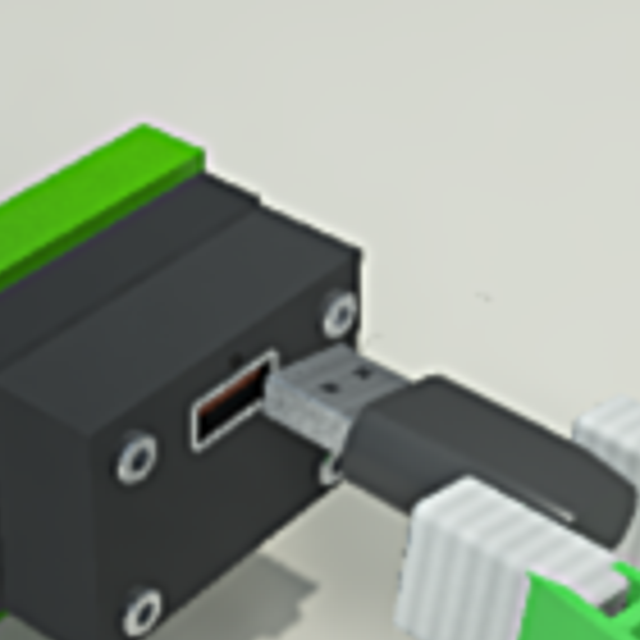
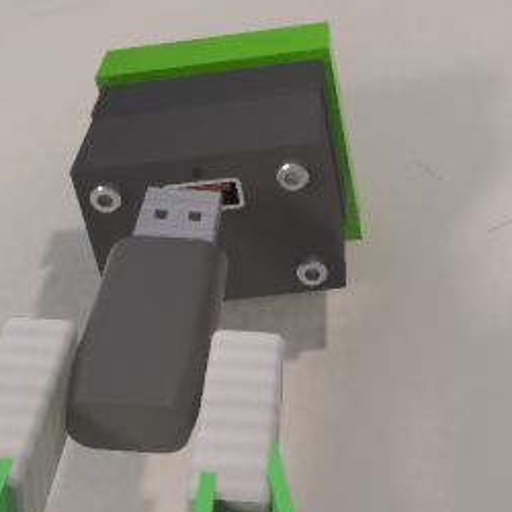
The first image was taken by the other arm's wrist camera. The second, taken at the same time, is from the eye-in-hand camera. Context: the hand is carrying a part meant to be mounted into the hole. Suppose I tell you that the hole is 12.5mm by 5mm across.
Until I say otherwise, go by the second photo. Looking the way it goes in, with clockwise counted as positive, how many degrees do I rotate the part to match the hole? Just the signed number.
-11.2
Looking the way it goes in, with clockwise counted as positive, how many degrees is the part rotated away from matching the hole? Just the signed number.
+11.2
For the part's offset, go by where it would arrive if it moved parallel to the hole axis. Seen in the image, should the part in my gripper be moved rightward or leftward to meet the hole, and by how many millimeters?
Rightward, 3 mm
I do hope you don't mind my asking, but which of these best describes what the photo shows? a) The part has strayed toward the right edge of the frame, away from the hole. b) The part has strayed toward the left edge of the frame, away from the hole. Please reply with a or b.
b
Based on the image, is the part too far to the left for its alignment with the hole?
Yes
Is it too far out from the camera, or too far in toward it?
Too far in toward the camera, 7 mm.
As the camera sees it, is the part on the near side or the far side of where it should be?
the near side
